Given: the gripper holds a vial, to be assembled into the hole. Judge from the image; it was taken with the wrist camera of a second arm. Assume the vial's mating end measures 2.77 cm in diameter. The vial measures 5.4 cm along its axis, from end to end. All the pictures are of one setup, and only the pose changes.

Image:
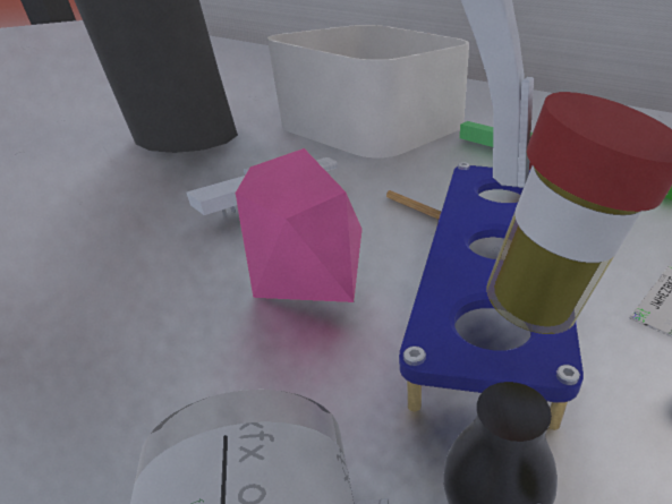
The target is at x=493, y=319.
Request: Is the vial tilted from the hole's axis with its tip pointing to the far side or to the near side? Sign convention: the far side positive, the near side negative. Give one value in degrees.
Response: 2
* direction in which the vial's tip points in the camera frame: [-0.23, 0.71, 0.66]

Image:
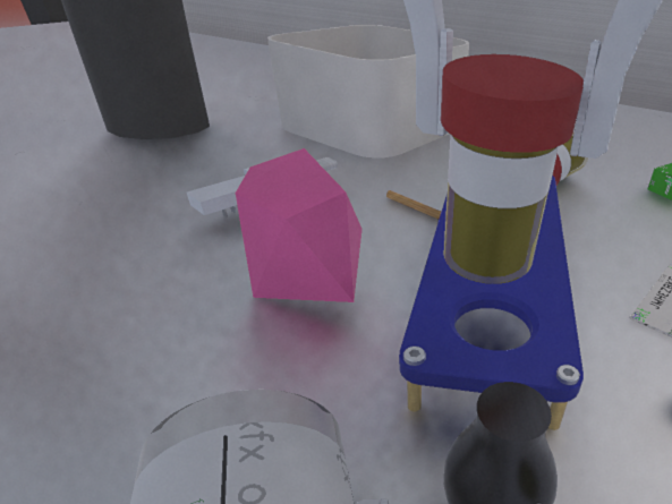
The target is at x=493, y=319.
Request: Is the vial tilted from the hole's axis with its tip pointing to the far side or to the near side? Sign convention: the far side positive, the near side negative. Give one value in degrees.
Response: 5
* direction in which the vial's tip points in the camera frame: [-0.05, 0.73, 0.68]
